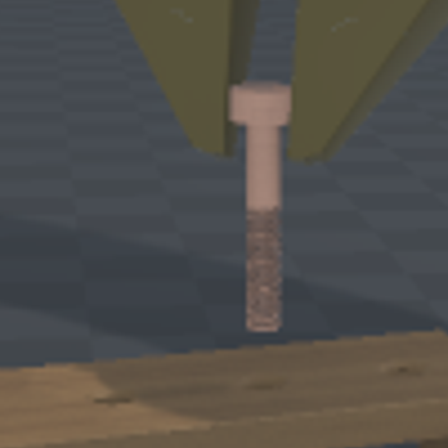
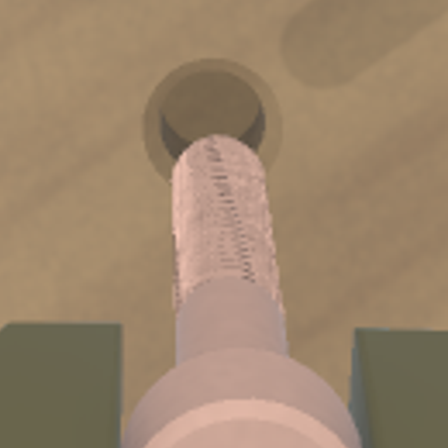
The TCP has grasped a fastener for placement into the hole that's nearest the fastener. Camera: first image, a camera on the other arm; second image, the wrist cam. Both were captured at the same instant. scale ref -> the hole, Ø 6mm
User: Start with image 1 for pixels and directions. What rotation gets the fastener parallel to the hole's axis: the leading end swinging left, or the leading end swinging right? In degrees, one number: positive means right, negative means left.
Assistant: +0.1
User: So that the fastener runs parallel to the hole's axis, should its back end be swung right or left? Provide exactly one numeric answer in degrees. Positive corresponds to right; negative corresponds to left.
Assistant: -0.1
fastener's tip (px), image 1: x=263, y=327
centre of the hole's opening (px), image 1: x=263, y=381
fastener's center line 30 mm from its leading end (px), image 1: x=263, y=125
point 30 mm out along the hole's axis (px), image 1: x=263, y=182
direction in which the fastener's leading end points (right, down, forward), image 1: [-0.03, 0.97, 0.26]
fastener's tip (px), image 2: x=218, y=180
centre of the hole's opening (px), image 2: x=212, y=128
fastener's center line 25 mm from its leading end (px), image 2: x=235, y=401
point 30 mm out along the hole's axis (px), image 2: x=231, y=362
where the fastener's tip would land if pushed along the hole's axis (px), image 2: x=214, y=127
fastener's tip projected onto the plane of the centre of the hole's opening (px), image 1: x=263, y=381
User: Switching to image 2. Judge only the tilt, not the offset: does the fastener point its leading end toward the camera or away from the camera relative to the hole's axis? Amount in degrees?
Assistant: toward, 0.4°
